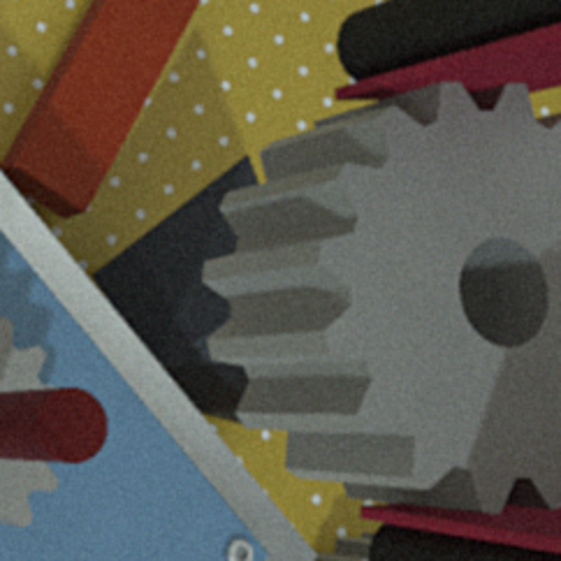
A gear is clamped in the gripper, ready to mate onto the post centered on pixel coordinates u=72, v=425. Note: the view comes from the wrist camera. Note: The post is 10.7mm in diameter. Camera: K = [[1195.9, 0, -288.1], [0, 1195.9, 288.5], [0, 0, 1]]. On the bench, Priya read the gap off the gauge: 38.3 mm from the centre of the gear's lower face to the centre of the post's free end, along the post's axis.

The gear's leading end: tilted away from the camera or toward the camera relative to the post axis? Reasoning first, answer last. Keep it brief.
If it were straight, the gear would be seen about 40° from end-on
It's seen about 43° from end-on
Its tail end leans 43 - 40 = 3° away from the camera, so its leading end points toward the camera
=> Toward
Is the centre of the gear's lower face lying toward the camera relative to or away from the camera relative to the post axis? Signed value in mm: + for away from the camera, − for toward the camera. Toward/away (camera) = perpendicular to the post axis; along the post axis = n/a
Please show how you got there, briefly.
Leading end at (369, 305), post at (72, 425)
Gap along the axis ≈ 38.3 mm
Pushed straight on, it lands at (178, 332)
Its miss has a component of 115.2 px away from the camera
Scale that way ≈ 6.43 px/mm
Offset = 115.2 / 6.43 = 17.9 mm
=> 17.9
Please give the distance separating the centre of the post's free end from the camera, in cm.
17.6 cm
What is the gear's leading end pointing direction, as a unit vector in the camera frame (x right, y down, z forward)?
[-0.24, 0.09, 0.97]
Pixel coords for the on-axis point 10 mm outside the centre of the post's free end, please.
(109, 425)
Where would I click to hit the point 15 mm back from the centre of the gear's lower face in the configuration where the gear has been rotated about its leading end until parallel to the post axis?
(477, 290)
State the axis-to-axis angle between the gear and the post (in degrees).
4°
